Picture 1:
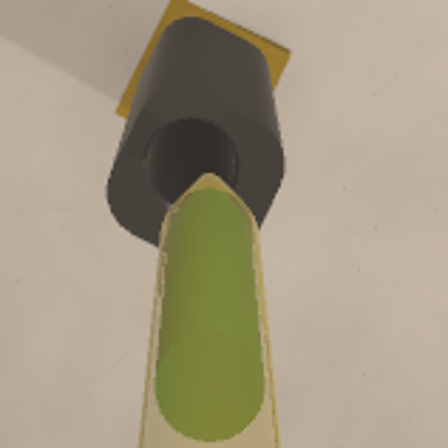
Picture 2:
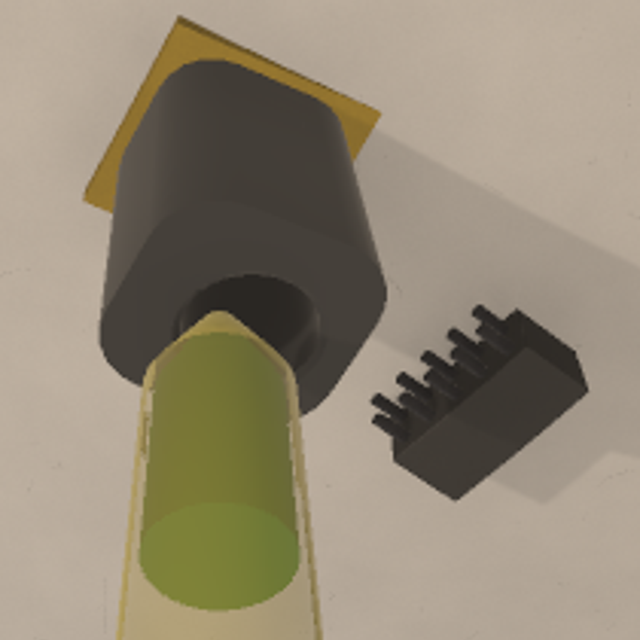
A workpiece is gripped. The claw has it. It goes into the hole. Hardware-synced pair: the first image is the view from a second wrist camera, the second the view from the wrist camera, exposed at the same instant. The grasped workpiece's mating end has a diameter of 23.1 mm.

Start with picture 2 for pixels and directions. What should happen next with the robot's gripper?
Tilt the workpiece's back end 3° away from the viewer, pivoting on its tip. Shift the workpiece 5.0 mm to the right and 3.9 mm away from the viewer. Then guide it straight in.
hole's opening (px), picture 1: (190,165)
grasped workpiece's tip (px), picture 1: (209,183)
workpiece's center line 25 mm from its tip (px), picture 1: (209,251)
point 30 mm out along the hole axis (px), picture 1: (184,236)
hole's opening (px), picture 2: (250,335)
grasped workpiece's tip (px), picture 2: (219,325)
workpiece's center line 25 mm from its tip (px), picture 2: (219,410)
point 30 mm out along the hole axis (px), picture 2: (259,446)
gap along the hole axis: 2.0 mm
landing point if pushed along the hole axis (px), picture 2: (219,318)
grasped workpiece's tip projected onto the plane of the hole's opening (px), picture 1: (209,179)
